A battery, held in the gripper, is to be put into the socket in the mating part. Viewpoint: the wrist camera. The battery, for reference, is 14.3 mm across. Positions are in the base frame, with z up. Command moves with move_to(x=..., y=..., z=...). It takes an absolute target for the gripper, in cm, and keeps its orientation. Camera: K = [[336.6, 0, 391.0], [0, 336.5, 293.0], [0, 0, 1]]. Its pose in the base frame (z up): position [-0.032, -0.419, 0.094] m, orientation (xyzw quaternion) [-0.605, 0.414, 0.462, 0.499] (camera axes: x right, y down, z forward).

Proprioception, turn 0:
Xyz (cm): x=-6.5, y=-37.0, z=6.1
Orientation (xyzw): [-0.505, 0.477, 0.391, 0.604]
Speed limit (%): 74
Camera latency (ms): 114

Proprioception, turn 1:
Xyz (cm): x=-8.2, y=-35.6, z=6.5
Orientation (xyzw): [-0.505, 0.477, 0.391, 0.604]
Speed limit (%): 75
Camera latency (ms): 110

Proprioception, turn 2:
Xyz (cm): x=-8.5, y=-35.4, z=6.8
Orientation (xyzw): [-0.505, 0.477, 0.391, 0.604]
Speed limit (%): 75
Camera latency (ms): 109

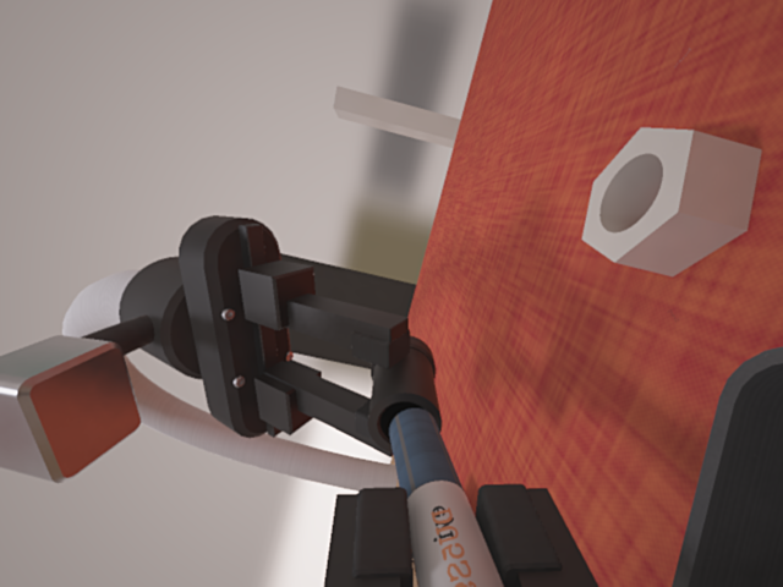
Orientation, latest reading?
[-0.505, 0.477, 0.391, 0.604]

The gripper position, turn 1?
x=-8.2, y=-35.6, z=6.5
